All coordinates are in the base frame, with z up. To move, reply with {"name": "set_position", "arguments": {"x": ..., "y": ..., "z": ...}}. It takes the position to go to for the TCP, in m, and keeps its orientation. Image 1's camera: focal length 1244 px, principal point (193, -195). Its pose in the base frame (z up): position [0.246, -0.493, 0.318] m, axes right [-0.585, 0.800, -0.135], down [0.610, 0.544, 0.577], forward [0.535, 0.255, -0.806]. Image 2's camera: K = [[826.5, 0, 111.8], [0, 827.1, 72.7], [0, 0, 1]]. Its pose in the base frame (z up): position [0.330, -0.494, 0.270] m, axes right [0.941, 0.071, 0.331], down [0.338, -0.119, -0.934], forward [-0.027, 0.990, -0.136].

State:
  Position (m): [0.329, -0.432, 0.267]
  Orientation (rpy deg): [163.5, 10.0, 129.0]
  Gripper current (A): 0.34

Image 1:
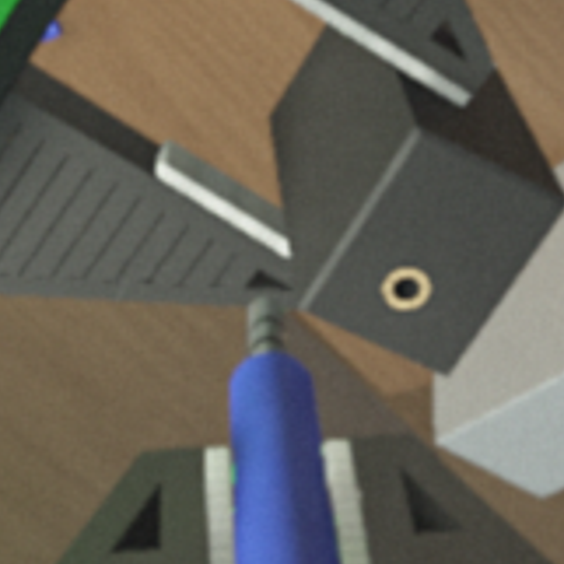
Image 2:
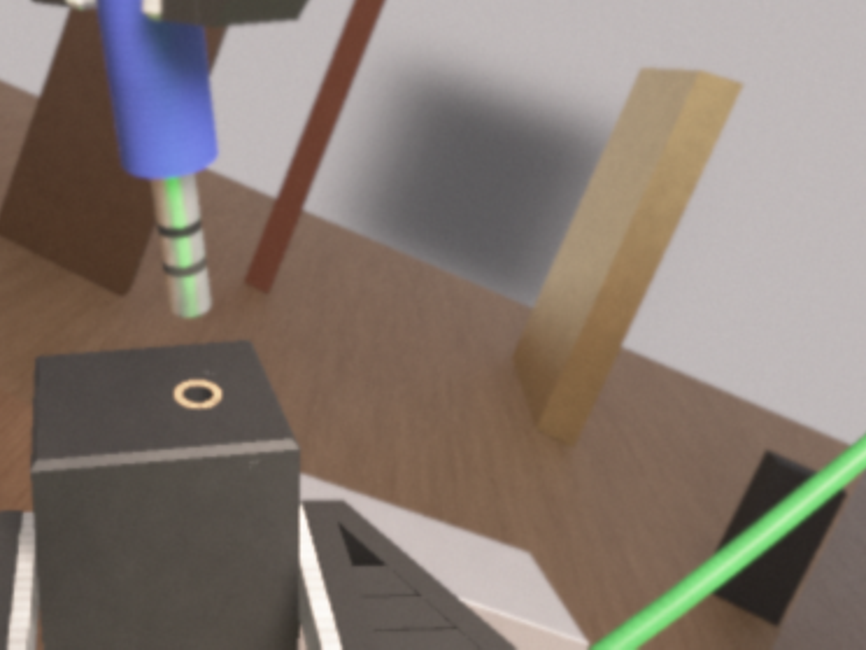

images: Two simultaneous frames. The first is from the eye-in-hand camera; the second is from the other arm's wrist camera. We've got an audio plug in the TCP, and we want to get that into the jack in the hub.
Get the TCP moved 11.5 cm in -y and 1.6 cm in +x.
{"name": "set_position", "arguments": {"x": 0.345, "y": -0.547, "z": 0.267}}

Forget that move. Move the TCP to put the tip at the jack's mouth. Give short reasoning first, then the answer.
Now at [0.329, -0.432, 0.267]
Move by [0.009, 0.027, -0.020]
x: 0.329 + 0.009 = 0.338
y: -0.432 + 0.027 = -0.405
z: 0.267 - 0.020 = 0.247
Answer: {"name": "set_position", "arguments": {"x": 0.338, "y": -0.405, "z": 0.247}}
